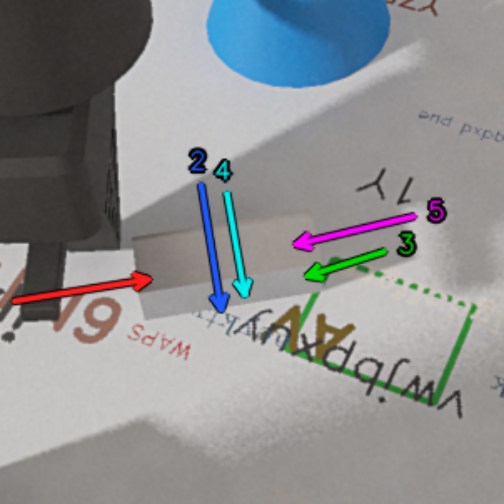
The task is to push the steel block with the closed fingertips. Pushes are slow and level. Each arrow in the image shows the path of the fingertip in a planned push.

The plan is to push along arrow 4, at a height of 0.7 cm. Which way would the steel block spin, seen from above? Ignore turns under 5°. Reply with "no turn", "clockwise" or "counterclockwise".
clockwise
